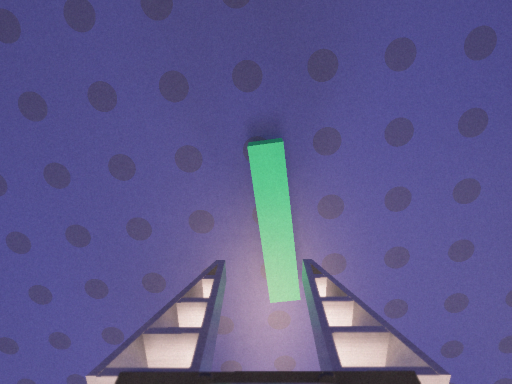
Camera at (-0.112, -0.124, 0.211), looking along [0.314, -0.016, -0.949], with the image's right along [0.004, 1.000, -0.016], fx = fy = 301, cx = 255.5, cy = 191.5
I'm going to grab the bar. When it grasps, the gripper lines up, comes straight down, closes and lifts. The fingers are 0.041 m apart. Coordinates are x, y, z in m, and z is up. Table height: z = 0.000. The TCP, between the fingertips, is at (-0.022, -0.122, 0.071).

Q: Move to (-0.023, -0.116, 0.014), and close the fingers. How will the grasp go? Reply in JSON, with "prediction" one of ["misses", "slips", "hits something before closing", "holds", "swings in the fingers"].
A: {"prediction": "holds"}
